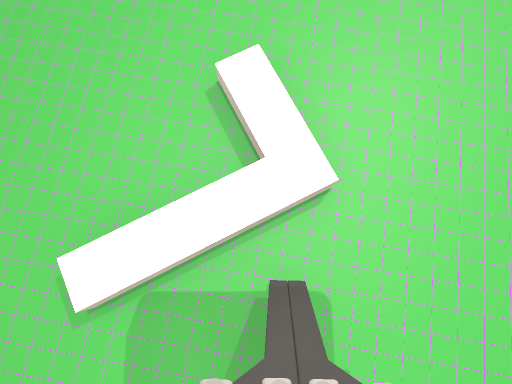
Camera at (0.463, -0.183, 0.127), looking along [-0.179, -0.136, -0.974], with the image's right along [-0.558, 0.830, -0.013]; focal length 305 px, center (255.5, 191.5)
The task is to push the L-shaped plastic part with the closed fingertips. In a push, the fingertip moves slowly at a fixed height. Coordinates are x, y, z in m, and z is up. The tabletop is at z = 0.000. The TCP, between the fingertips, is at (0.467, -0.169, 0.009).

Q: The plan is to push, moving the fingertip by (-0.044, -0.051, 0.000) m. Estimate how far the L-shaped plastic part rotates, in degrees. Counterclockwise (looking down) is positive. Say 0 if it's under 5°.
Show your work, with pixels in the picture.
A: The push goes from (286, 292) to (240, 130).
In the picture, it goes mostly up.
The center of mass is at (222, 183).
The push's line passes right of the center of mass.
Pushing up, right of the center of mass, turns it counterclockwise.
Answer: 32
